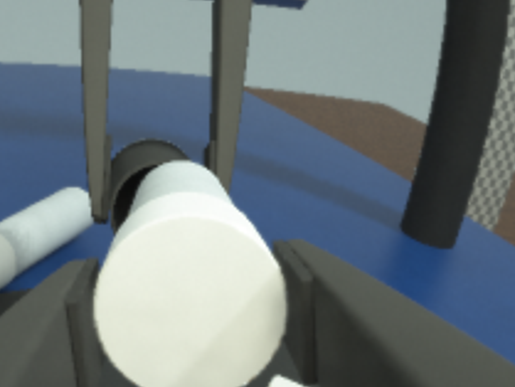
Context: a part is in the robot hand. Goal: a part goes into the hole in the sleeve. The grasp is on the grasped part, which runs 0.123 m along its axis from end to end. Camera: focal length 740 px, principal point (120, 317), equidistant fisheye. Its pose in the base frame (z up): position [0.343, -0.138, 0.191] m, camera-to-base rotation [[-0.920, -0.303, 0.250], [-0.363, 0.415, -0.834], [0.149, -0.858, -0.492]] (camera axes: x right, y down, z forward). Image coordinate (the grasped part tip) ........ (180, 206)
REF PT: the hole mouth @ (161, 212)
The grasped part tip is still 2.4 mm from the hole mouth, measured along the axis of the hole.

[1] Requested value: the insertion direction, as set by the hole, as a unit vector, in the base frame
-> [0.36, -0.92, -0.18]
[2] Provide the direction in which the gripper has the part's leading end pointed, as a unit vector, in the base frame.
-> [0.26, -0.94, -0.22]
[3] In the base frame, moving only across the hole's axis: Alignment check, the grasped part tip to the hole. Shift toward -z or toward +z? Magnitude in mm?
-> 3.3 mm -z
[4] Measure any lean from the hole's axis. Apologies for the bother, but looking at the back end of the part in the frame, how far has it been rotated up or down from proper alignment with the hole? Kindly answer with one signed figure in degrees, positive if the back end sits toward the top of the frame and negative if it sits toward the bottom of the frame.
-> +3°
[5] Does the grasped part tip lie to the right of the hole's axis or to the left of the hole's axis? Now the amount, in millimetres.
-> 6.0 mm right
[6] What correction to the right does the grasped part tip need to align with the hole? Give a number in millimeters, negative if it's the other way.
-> -6.0
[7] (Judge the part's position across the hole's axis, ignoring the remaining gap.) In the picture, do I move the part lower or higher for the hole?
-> Move it lower in the picture.
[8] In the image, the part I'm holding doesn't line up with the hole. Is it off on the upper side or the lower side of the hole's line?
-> upper
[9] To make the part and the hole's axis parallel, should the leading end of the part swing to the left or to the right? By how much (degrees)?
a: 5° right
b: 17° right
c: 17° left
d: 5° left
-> d
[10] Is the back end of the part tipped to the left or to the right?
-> left
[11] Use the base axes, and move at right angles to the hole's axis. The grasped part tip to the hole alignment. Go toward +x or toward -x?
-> +x
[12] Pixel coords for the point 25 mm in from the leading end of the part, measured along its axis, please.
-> (181, 218)
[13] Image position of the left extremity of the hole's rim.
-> (113, 212)
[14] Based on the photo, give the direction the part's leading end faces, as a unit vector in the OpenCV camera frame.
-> [0.07, -0.28, 0.96]
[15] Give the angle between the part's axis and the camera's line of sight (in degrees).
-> 8
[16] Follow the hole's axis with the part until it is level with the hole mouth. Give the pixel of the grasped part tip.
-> (180, 205)
